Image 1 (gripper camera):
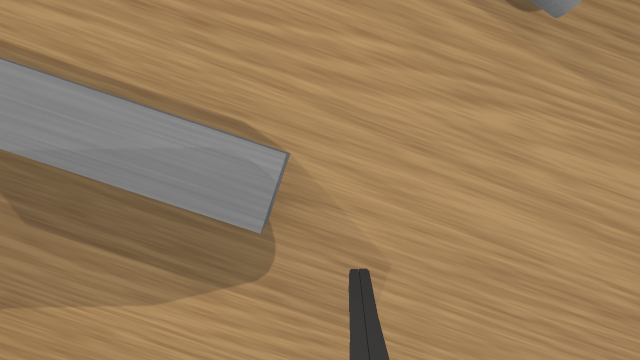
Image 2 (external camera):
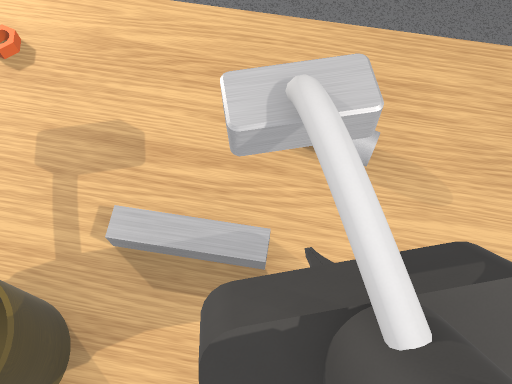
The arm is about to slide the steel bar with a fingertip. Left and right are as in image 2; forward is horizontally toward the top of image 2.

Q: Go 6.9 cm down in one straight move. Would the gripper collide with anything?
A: Yes
